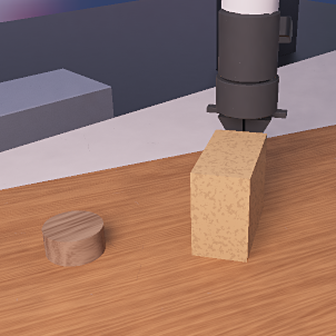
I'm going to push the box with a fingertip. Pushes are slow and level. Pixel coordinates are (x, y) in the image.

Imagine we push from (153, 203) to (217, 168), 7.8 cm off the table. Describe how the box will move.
It slides along with almost no turn.
